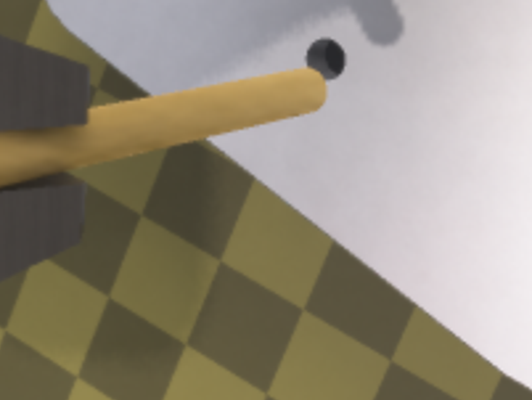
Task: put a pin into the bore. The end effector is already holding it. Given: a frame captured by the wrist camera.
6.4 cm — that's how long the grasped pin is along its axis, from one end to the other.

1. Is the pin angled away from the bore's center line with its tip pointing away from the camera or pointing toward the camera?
Toward

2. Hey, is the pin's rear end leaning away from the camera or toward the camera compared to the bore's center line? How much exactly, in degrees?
Away, 6°

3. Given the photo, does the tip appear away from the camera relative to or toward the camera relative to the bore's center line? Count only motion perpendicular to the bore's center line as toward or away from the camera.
Toward
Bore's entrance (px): (325,59)
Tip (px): (308,89)
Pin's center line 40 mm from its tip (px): (64,142)
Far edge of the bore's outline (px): (306,64)
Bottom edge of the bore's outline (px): (330,80)
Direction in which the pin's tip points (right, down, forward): [0.58, -0.06, 0.81]
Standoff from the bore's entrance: 22.2 mm
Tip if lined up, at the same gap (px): (242,78)
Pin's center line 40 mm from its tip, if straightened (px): (109,141)
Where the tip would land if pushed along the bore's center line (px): (386,69)
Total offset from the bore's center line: 7.2 mm
